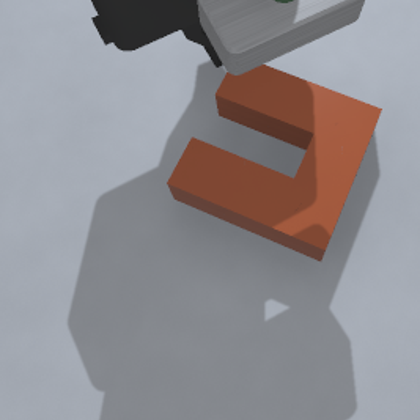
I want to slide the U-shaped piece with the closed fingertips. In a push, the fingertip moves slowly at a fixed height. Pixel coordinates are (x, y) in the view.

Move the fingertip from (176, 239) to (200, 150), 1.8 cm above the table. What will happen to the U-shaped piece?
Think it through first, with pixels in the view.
In the view, it goes mostly up.
The center of mass is at (284, 157).
The push's line passes left of the center of mass.
Pushing up, left of the center of mass, turns it clockwise.
Answer: It slides, and turns clockwise by about 30° (seen from above).
